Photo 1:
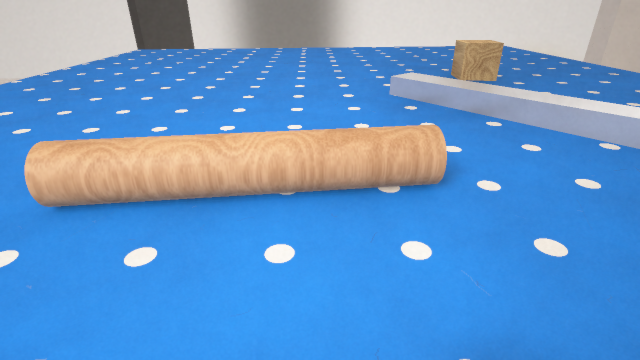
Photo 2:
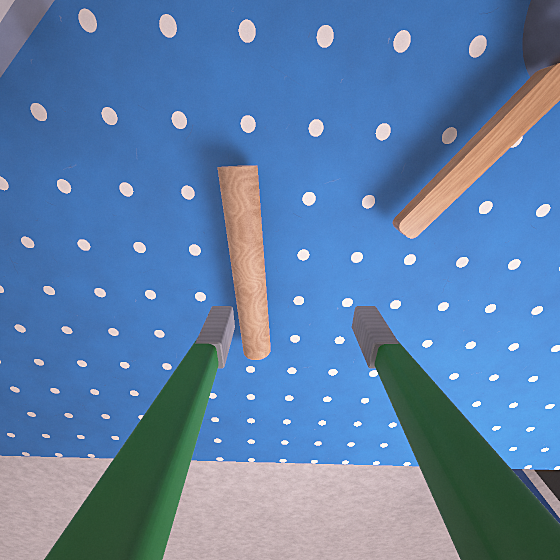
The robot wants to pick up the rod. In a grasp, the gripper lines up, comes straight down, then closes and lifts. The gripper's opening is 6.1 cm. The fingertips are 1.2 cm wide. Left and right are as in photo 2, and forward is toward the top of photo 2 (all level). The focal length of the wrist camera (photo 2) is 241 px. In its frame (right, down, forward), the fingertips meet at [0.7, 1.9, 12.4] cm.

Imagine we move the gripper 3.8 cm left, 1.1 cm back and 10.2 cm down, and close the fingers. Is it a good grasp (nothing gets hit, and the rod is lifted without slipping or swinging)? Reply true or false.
false
